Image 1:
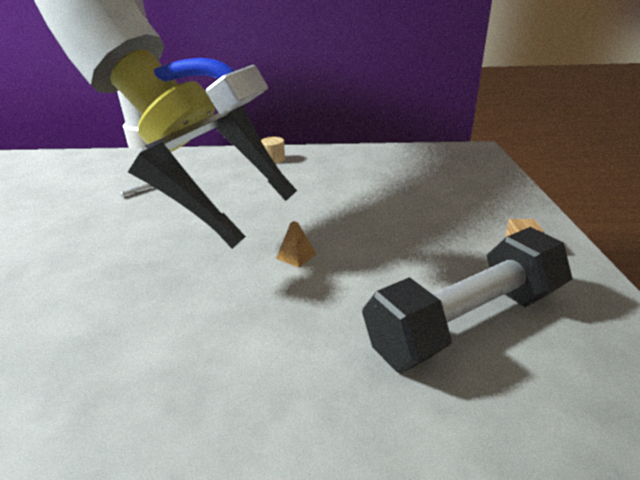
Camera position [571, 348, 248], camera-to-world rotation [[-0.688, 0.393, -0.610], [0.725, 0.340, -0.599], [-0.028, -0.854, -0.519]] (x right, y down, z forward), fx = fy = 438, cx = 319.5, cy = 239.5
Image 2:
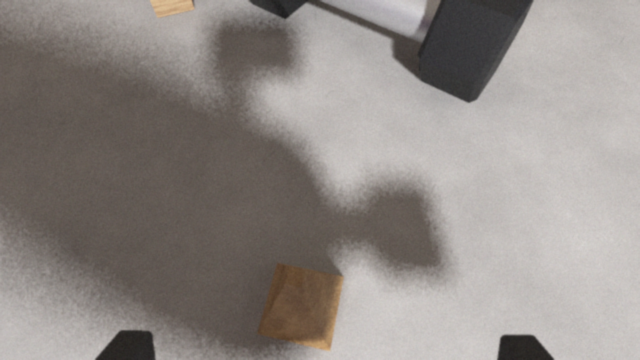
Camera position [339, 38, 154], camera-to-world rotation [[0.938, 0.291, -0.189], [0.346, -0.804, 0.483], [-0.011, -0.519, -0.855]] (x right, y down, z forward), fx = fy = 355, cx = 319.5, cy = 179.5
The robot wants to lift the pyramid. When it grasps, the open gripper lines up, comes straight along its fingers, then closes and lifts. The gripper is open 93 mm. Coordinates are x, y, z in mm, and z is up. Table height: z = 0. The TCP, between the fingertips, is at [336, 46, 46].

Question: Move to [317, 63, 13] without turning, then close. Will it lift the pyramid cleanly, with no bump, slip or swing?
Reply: Yes

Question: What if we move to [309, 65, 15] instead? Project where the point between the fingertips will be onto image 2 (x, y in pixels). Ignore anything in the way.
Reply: [276, 286]

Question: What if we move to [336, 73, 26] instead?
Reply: [350, 284]

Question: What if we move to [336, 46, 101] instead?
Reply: [325, 320]
